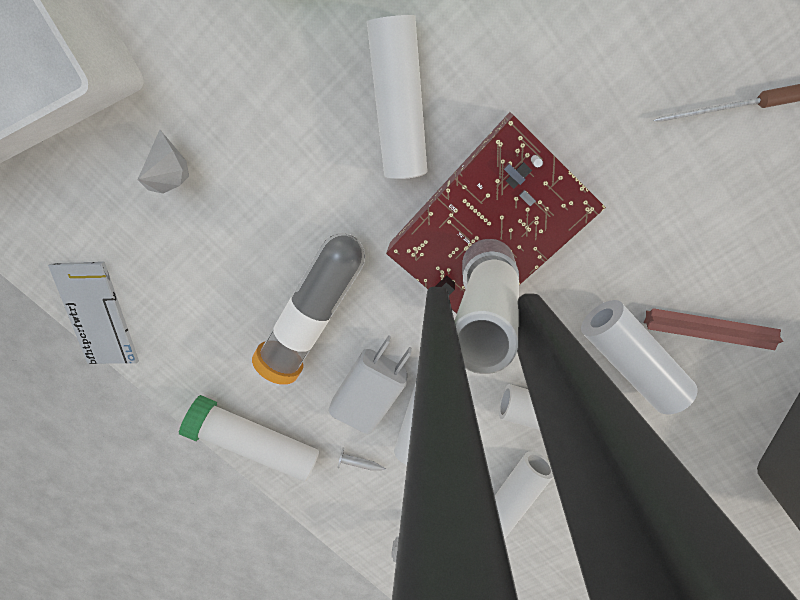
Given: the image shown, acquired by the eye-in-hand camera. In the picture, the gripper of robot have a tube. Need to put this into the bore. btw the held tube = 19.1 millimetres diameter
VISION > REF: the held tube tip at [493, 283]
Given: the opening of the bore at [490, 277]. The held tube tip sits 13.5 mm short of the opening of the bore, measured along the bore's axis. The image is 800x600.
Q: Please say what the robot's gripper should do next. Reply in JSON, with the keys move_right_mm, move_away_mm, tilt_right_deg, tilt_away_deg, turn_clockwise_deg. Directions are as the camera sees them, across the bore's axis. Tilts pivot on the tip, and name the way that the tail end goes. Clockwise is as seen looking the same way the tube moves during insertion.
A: {"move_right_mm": -0.9, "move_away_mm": 3.1, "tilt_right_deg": 6, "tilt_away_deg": 8, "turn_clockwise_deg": 0}
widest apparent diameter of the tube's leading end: 50 px
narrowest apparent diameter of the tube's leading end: 46 px
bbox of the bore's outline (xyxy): [466, 255, 514, 299]
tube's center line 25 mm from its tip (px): [490, 303]
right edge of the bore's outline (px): [514, 273]
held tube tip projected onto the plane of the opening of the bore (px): [491, 270]
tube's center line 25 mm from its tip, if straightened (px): [499, 312]
